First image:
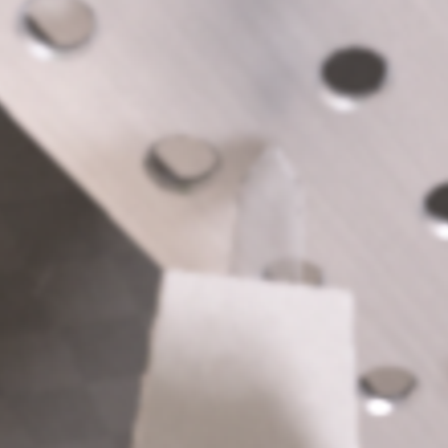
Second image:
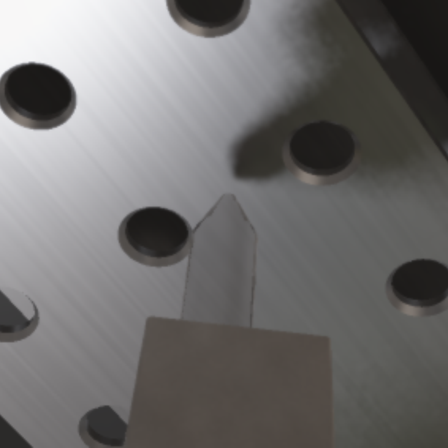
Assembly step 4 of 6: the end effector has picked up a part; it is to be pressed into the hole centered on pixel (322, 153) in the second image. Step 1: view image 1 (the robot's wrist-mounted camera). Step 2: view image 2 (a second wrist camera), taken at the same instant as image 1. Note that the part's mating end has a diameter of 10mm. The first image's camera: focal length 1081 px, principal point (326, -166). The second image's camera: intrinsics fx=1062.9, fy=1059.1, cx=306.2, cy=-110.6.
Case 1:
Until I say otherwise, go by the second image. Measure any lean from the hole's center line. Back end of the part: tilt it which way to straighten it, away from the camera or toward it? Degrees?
Toward the camera, 2°

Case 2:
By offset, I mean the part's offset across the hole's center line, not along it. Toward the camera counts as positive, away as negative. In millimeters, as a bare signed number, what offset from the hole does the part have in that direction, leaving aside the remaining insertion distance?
-6.8

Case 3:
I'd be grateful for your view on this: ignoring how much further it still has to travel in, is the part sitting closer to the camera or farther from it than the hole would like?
farther

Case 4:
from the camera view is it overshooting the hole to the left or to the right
to the left

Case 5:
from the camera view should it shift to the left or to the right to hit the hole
to the right

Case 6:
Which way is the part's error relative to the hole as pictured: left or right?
Left
